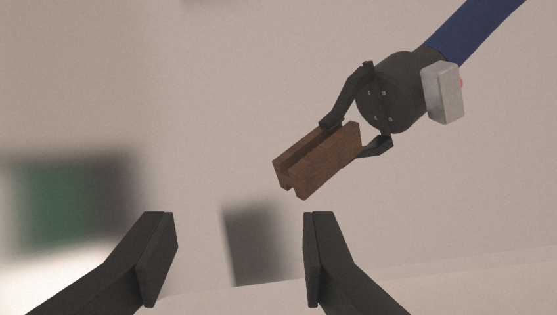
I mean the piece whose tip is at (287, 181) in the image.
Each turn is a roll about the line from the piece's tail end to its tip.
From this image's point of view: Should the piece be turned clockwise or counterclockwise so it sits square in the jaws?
Counterclockwise
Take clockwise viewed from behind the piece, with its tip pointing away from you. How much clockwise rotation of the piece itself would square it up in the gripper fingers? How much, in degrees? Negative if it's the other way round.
10
